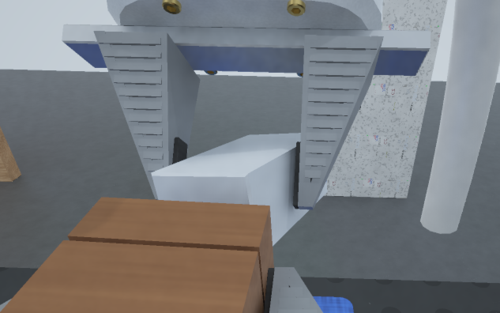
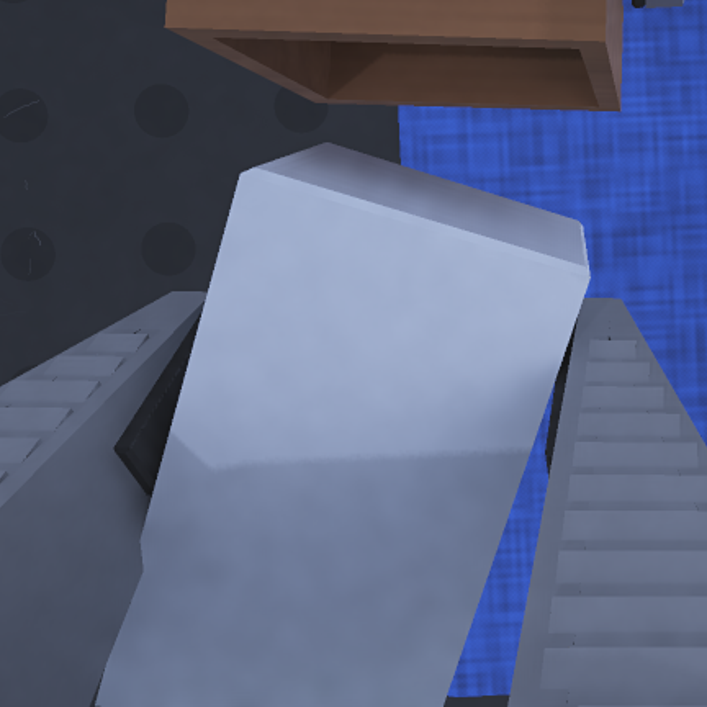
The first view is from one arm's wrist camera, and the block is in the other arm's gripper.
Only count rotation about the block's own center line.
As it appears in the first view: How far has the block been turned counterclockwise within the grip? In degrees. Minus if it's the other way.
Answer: +7.7
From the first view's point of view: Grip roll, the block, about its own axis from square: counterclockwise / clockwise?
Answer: Counterclockwise
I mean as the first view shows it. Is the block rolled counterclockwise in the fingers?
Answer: Yes
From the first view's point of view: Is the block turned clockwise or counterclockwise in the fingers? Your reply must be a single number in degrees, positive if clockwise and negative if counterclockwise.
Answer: -7.7
